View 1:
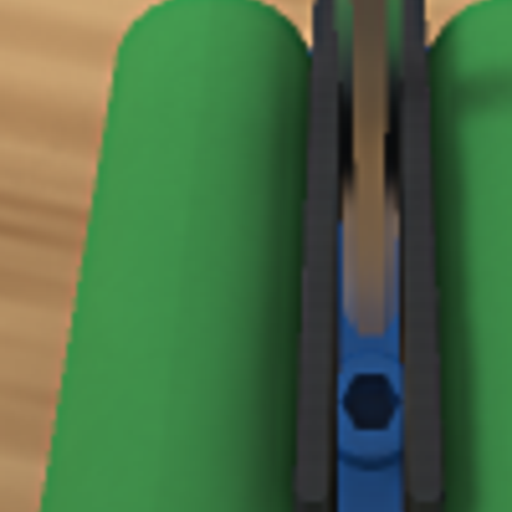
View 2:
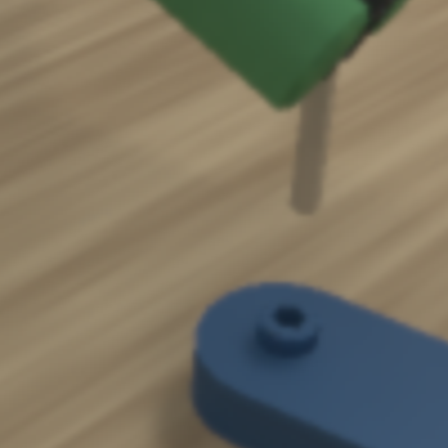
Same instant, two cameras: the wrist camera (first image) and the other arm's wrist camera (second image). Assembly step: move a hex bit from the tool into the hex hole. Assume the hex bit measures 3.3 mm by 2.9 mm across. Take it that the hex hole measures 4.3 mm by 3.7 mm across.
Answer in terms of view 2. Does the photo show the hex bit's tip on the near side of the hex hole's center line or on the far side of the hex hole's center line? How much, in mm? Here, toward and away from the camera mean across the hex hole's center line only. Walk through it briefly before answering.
View 2: tip at (304, 207), hex hole at (289, 317)
View 1: tip at (370, 314), hex hole at (370, 401)
Let g be the gap along the axis, d the offset away from view 2's camera, and s the offset to the right in view 2
s ≈ 0.2 mm
In view 2 it looks 11.9 mm out along the axis: 0.77 g + 0.64 d = 11.9
In view 1 it looks 0.0 mm across the axis (right is positive): -0.91 d - 0.41 s = 0.0
Solving: g = 15.5 mm, d = -0.1 mm
So: Near side, 0.1 mm
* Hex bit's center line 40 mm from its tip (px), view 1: (369, 21)
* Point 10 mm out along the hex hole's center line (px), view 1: (370, 349)
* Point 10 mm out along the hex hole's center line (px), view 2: (297, 247)
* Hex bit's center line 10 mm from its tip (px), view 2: (314, 130)
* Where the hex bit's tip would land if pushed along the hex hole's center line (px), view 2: (290, 318)
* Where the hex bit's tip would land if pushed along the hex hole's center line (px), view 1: (370, 397)

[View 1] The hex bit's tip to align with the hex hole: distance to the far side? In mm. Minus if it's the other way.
-0.2
